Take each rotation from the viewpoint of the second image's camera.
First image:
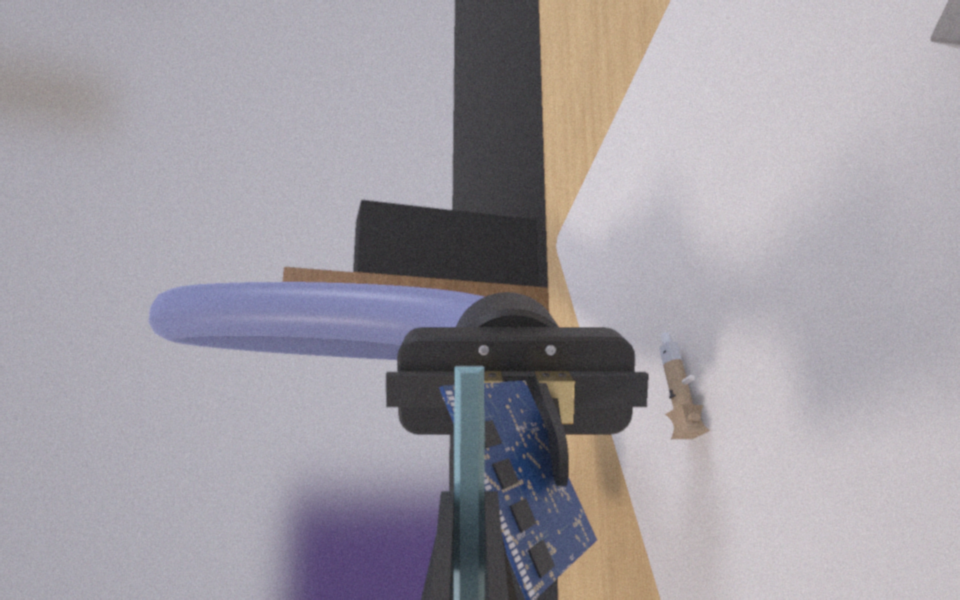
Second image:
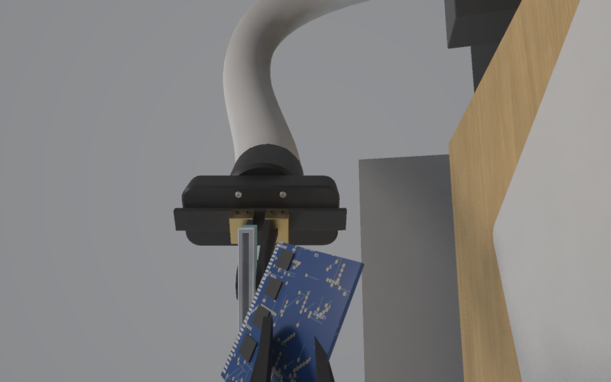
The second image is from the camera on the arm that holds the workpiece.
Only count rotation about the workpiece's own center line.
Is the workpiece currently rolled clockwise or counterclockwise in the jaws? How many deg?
Clockwise, 26°
